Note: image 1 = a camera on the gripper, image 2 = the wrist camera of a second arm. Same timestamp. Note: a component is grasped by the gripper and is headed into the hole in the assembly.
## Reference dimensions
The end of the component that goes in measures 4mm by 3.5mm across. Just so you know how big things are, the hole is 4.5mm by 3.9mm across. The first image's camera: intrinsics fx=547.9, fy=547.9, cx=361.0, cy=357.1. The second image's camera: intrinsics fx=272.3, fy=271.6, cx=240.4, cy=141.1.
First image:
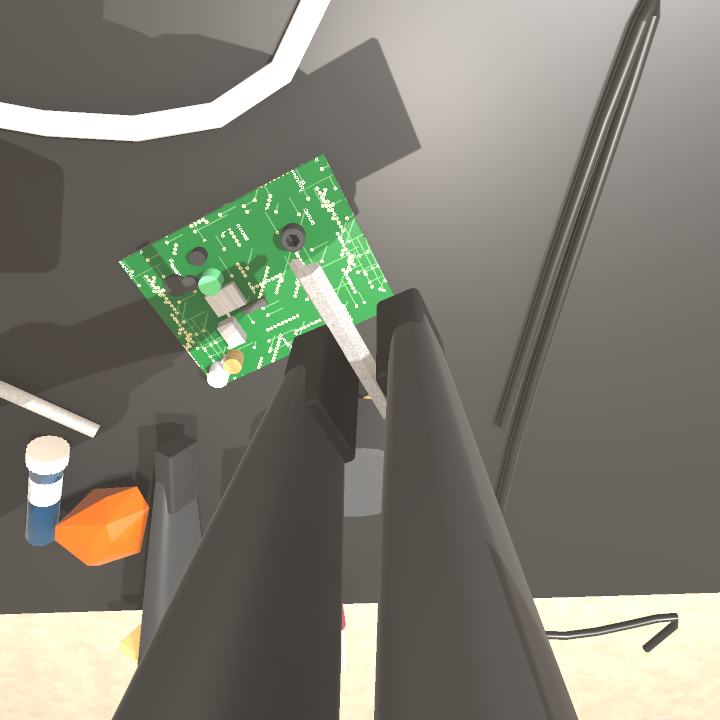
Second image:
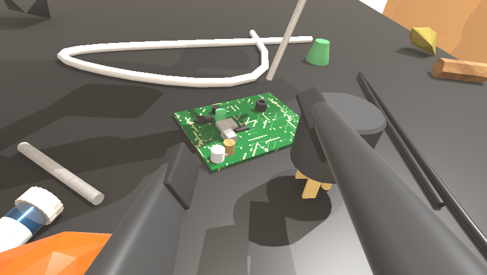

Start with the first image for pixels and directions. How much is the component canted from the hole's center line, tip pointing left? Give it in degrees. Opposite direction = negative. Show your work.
Tip at (295, 264)
50 mm back along its center line: (342, 335)
If it were straight, that would be at (282, 354)
The difference has a component of 55.5 px right
At about 4.81 px/mm, that's 55.5 / 4.81 = 11.5 mm
Its tail end leans asin(11.5 / 50) = 13° that way, so its tip points left
=> 13

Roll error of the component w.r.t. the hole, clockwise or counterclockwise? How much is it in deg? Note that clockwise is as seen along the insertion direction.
0°

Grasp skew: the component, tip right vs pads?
No

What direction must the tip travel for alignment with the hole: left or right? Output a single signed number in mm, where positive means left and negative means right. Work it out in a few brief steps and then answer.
Tip at (295, 264), hole at (292, 240)
Gap along the axis ≈ 16.9 mm
Pushed straight in, it lands at (298, 244)
Its miss has a component of 6.4 px right
Scale that way ≈ 3.25 px/mm
Offset = 6.4 / 3.25 = 2.0 mm
=> 2.0

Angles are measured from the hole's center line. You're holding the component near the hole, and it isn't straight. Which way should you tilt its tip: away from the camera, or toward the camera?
toward

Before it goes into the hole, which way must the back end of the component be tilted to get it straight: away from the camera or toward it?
The back end must be tilted 7° away from the camera.
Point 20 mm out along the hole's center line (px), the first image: (288, 264)
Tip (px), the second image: (268, 79)
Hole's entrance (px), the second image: (261, 101)
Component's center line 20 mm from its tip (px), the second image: (281, 48)
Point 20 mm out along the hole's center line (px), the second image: (266, 73)
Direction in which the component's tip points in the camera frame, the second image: [-0.33, 0.78, 0.53]
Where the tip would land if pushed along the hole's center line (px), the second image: (264, 102)

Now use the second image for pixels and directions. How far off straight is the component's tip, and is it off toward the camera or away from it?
7°, toward the camera
